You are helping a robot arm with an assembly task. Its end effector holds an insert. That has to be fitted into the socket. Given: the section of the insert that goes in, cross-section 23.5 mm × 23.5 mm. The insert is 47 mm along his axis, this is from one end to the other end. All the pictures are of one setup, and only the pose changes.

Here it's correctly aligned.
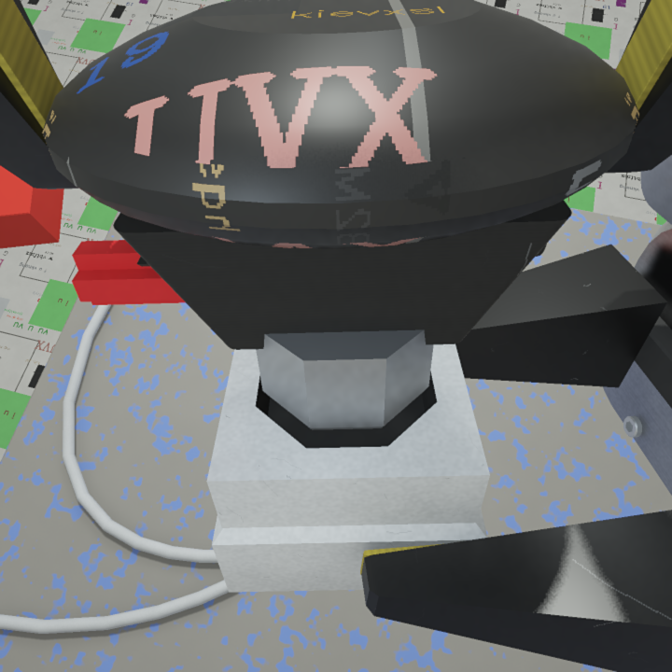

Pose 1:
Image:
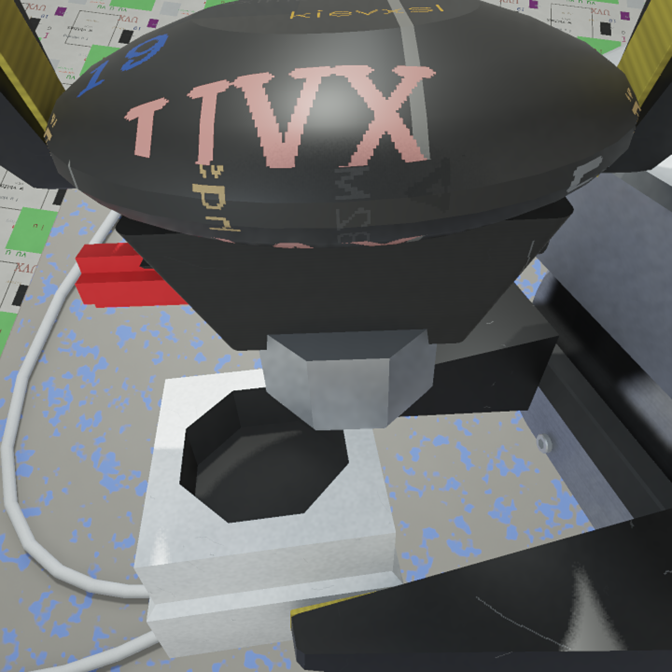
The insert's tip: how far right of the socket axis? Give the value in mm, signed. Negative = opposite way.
+14.2

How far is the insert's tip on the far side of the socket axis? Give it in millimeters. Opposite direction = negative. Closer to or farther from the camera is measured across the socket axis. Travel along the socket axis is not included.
+1.5

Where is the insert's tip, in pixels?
(348, 370)

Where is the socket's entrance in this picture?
(264, 445)

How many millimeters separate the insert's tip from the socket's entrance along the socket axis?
13.3 mm

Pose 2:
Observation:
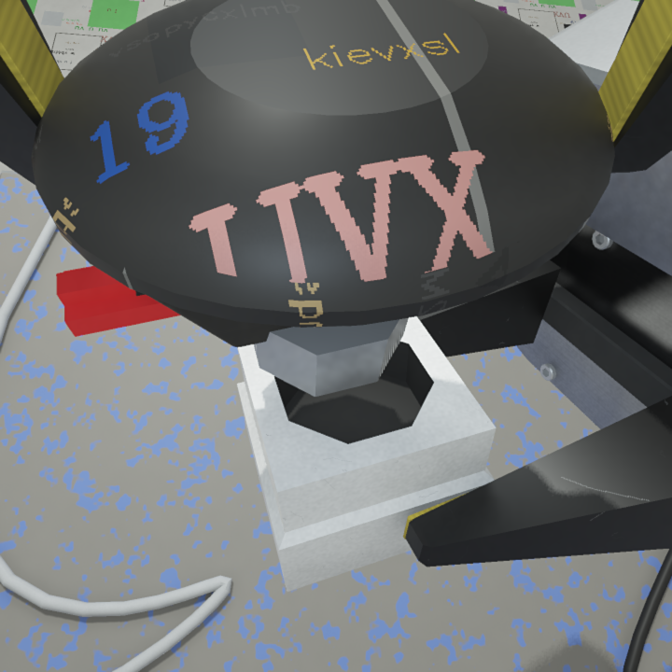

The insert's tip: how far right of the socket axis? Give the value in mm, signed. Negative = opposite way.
-4.5

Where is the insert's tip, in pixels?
(324, 330)

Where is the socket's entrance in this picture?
(353, 379)

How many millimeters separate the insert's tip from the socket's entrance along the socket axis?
11.6 mm

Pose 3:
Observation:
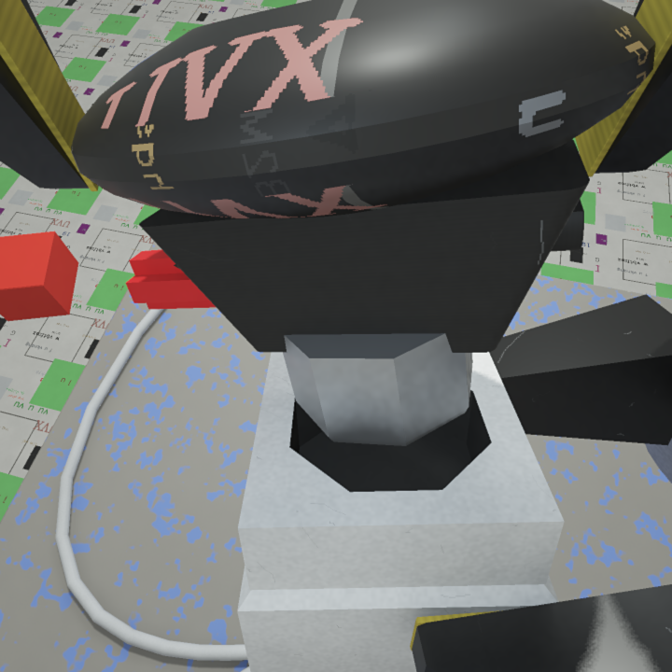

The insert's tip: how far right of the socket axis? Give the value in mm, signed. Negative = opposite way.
-0.2

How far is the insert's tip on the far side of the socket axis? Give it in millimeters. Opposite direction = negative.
+3.3

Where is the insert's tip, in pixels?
(385, 388)

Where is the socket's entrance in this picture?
(386, 417)

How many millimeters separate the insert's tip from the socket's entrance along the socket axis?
2.5 mm

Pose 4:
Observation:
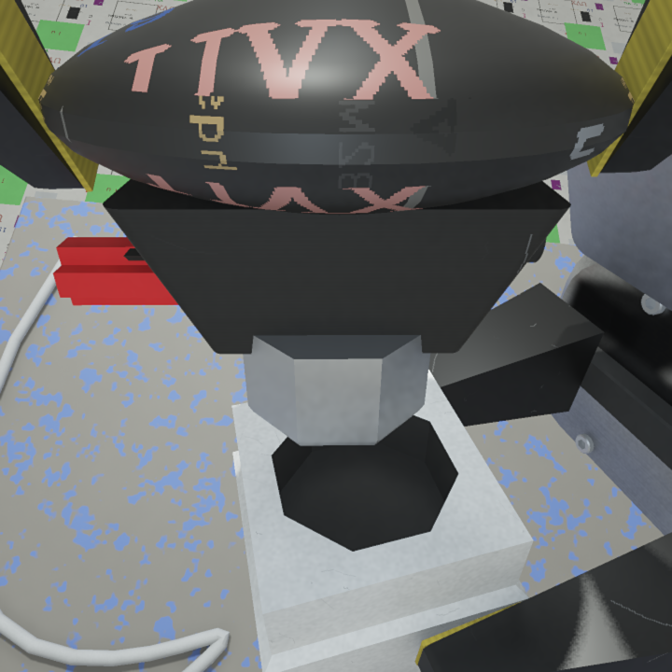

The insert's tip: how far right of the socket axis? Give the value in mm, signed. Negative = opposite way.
-3.9

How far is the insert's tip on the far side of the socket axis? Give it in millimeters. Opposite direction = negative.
+3.5

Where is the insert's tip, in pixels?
(336, 390)

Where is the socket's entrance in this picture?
(363, 464)

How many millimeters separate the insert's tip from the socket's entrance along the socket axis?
12.1 mm
